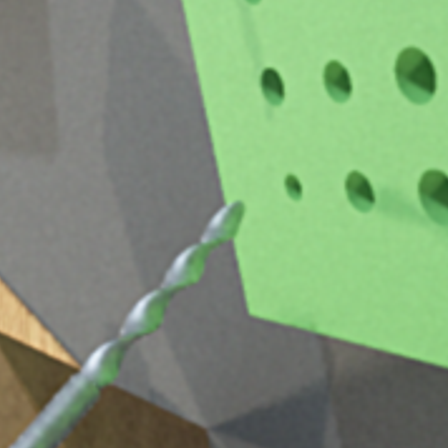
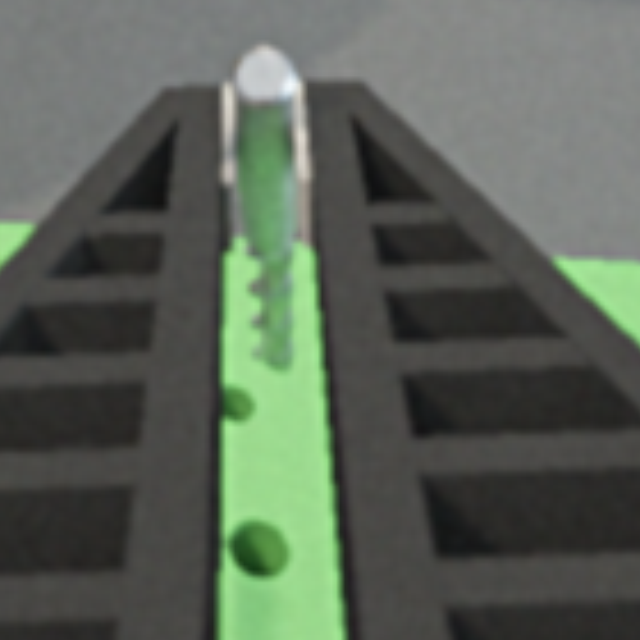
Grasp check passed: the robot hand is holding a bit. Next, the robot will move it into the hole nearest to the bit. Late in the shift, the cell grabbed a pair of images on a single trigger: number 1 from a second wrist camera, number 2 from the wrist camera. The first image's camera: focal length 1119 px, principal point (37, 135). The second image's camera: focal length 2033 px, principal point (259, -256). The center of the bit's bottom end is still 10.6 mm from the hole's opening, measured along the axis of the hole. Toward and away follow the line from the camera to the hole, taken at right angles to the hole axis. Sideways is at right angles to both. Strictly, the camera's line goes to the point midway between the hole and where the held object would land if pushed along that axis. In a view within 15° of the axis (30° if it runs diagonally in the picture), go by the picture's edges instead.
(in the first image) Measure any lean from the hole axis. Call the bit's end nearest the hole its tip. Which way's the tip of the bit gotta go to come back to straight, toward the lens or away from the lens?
Toward
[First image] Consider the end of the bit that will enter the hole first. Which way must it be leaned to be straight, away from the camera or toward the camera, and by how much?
Toward the camera, 17°
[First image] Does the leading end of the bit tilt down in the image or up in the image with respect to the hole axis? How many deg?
Up, 23°
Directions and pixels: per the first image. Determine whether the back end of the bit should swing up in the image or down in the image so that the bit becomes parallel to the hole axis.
Up
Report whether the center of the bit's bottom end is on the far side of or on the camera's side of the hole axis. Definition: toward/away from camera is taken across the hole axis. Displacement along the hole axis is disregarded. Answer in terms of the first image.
Camera's side
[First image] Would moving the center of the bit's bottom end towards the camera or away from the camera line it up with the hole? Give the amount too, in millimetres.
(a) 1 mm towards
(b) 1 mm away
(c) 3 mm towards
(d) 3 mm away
d
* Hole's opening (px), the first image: (293, 187)
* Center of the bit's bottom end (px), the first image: (239, 210)
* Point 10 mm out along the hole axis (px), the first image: (230, 206)
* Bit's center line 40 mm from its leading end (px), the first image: (56, 421)
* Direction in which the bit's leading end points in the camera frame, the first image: [0.60, -0.53, 0.61]
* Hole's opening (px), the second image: (234, 403)
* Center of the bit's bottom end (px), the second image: (272, 358)
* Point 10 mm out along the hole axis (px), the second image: (266, 333)
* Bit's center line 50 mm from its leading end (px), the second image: (265, 148)
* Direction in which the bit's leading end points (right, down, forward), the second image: [0.01, 0.52, 0.85]
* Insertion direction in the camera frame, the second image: [-0.28, 0.78, 0.56]
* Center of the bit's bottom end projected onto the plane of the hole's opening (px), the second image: (237, 432)
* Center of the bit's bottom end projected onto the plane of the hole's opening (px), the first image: (306, 189)
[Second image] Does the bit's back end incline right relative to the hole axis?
No
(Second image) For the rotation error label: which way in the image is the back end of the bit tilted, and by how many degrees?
Left, 7°
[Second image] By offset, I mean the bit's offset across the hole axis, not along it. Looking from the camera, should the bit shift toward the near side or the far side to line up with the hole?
Far side
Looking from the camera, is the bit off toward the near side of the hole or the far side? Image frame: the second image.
Near side
